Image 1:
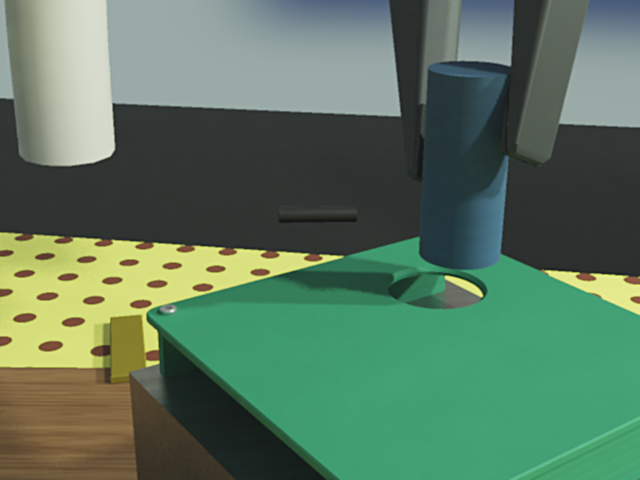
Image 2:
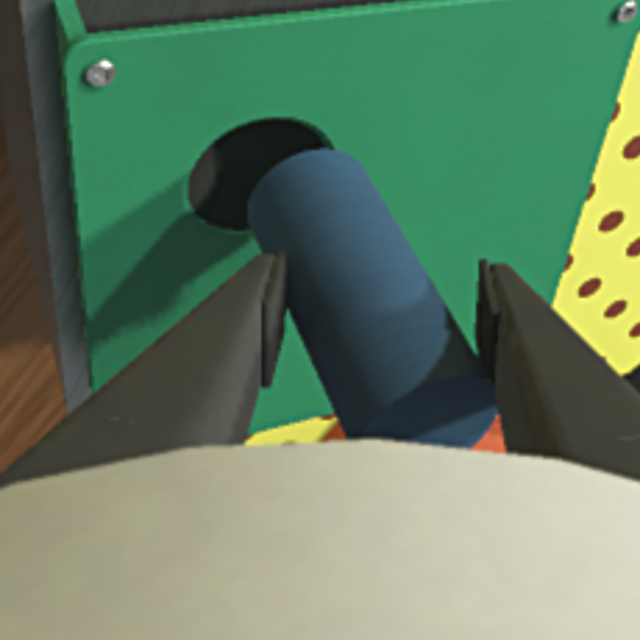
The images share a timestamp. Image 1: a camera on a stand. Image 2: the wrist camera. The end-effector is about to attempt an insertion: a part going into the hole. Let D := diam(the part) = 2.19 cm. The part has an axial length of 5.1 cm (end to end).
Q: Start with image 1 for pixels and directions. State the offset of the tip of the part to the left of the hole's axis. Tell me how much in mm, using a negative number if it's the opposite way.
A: -6.0
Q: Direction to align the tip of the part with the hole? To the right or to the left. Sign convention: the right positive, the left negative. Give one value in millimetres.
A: -6.0
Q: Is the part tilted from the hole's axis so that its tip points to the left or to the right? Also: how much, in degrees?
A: 0°
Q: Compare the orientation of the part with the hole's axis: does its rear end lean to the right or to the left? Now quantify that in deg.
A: 0°
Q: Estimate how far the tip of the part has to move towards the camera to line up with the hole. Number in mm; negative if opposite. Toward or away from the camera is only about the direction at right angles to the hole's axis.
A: -1.1
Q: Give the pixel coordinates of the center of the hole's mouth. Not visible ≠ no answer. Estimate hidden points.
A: (435, 286)
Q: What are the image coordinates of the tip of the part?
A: (459, 254)
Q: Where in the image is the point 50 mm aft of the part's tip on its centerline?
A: (471, 70)
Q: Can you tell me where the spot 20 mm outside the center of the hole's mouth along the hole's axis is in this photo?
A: (439, 219)
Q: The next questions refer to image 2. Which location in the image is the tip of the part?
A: (308, 200)
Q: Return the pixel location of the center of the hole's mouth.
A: (261, 182)
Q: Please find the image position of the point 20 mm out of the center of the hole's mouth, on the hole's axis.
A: (298, 257)
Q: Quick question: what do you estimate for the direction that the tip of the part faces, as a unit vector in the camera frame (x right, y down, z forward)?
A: [-0.39, -0.63, 0.67]
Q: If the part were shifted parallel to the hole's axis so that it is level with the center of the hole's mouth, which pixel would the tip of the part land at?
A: (288, 162)
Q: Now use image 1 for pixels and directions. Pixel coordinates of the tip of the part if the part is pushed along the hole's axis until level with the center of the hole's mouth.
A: (456, 289)
